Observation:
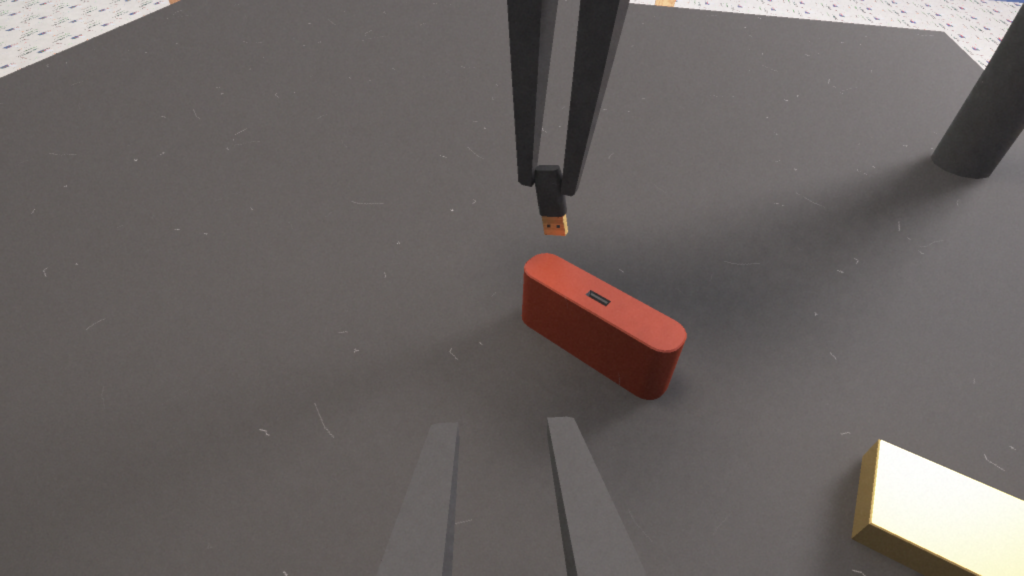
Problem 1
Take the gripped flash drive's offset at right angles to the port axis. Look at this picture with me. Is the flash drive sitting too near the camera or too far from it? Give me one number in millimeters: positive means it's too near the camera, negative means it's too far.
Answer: -36.4 mm
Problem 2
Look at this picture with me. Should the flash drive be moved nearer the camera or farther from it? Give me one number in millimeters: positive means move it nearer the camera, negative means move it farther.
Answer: +36.4 mm
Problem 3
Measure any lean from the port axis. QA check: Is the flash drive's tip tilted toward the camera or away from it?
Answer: The tip is tilted 5.9° toward the camera.
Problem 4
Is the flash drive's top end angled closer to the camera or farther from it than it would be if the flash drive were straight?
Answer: It's angled farther from the camera.
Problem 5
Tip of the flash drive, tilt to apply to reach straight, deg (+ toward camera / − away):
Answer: -5.9°
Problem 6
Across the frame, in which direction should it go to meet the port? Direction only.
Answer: right
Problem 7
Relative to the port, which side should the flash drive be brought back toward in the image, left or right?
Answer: Right
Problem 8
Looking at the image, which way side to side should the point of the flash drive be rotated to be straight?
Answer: Left
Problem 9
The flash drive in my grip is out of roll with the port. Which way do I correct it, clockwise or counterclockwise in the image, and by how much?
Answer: Clockwise, by 19.2°.
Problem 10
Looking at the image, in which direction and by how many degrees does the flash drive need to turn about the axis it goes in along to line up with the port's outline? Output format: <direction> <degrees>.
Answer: clockwise 19.2
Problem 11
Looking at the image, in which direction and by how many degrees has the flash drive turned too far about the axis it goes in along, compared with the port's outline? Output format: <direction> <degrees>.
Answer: counterclockwise 19.2
